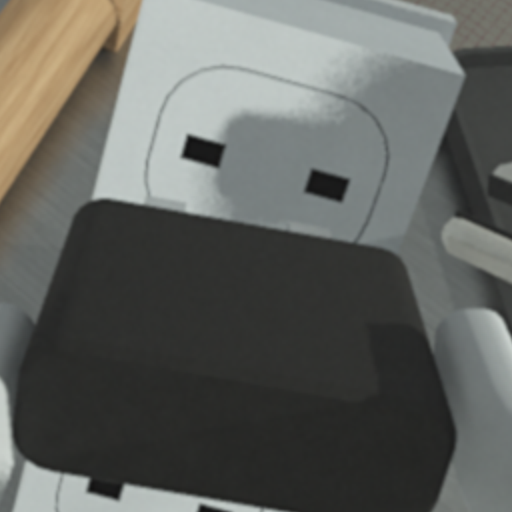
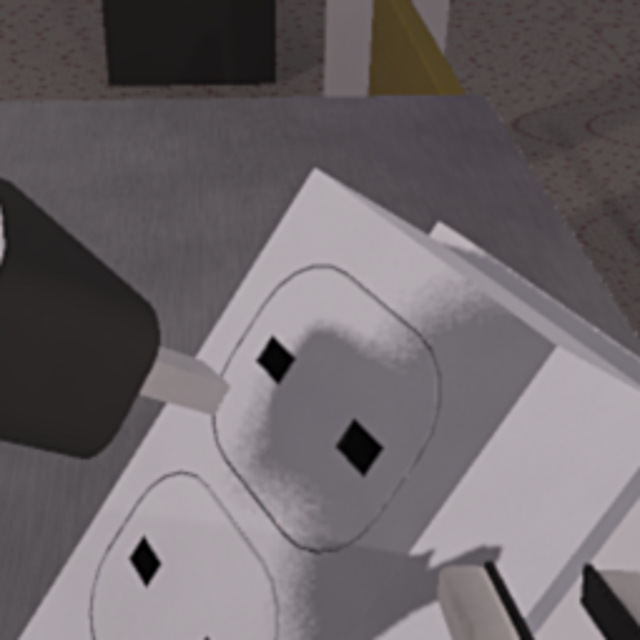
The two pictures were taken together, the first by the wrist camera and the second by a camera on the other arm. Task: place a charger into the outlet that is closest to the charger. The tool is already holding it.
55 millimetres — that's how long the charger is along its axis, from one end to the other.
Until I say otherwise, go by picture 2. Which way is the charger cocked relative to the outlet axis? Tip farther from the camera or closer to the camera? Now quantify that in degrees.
2 degrees farther

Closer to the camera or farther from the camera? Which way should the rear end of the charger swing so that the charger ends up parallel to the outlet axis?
Farther

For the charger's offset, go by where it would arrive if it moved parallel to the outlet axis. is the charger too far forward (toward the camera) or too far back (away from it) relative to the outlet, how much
too far back, 4.3 mm

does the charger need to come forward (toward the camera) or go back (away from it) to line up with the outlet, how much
forward, 4.3 mm

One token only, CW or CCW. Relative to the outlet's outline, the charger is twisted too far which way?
CCW

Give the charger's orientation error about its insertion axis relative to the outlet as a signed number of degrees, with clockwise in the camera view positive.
-5°

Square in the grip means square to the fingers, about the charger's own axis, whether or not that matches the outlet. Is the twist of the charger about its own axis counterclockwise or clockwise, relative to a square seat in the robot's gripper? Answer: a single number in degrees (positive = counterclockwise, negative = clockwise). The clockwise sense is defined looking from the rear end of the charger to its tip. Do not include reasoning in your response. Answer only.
-11
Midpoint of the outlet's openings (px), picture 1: x=265, y=168
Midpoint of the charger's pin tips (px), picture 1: x=235, y=222
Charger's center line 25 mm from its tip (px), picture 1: x=234, y=302
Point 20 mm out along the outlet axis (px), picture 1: x=264, y=213
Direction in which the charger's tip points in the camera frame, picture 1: [0.05, -0.39, 0.92]
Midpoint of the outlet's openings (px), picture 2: x=314, y=400
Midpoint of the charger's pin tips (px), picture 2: x=166, y=347
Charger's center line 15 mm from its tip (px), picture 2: x=64, y=313
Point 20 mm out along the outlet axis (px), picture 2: x=202, y=358
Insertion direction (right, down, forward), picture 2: [0.69, 0.28, 0.67]
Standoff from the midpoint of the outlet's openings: 22.4 mm
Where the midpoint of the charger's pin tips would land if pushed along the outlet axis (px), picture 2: x=293, y=395
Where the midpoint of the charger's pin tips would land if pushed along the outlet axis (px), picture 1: x=239, y=170

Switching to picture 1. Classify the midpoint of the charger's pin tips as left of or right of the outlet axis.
Left

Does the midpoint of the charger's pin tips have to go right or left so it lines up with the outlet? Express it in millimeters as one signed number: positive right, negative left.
4.3
